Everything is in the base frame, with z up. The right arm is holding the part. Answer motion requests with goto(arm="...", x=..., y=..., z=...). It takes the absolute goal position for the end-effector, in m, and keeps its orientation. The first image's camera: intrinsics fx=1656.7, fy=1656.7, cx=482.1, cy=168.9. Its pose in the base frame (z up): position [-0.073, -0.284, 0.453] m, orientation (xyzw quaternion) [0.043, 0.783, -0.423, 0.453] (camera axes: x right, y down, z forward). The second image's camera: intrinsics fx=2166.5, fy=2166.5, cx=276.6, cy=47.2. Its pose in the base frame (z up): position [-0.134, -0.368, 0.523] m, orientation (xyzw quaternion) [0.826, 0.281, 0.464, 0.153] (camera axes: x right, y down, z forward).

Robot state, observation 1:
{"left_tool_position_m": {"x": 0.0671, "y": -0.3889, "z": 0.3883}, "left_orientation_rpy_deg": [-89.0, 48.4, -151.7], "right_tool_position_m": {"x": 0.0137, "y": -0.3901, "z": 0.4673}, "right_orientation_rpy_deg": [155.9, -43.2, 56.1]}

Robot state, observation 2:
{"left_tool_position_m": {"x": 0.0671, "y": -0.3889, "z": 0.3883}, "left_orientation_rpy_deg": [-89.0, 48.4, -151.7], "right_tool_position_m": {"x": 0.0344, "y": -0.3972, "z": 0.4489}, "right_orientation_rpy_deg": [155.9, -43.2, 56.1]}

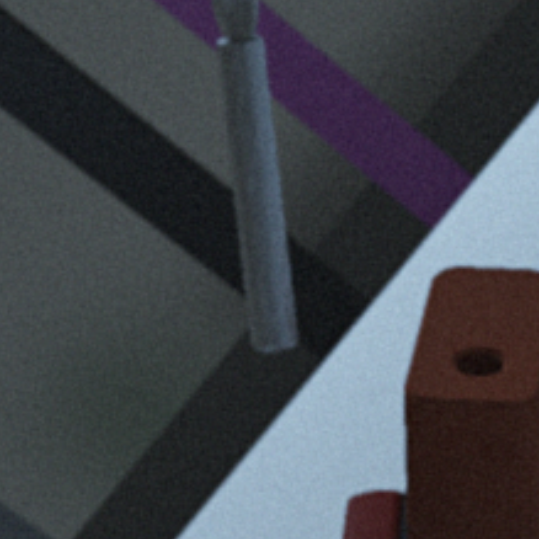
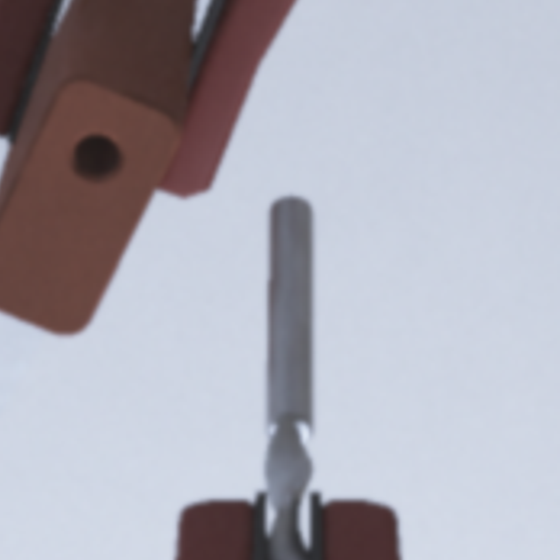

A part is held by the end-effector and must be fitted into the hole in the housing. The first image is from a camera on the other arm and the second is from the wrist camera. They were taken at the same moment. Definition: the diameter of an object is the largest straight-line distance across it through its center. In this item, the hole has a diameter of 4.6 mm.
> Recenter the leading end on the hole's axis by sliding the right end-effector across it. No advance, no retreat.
goto(arm="right", x=0.0241, y=-0.4058, z=0.4345)
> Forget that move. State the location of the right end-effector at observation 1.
{"x": 0.0137, "y": -0.3901, "z": 0.4673}
